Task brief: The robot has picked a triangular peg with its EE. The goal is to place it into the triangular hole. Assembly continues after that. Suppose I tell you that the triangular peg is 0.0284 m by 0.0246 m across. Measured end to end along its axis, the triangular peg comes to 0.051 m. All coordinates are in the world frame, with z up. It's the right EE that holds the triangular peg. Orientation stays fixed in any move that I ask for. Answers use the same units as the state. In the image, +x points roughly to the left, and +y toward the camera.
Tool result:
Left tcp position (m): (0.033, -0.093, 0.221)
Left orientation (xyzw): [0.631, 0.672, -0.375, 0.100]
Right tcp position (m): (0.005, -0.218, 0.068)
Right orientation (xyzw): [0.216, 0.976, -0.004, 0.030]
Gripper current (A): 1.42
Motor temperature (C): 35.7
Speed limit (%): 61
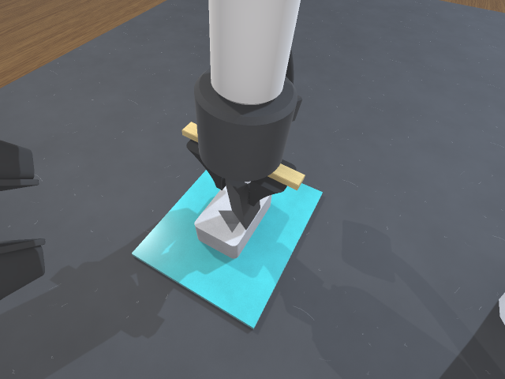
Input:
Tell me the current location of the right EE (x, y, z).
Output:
(0.005, -0.218, 0.068)
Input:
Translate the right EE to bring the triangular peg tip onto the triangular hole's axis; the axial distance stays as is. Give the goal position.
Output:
(0.018, -0.217, 0.068)
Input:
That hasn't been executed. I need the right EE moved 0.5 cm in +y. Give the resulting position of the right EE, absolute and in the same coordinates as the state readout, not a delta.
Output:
(0.005, -0.213, 0.068)
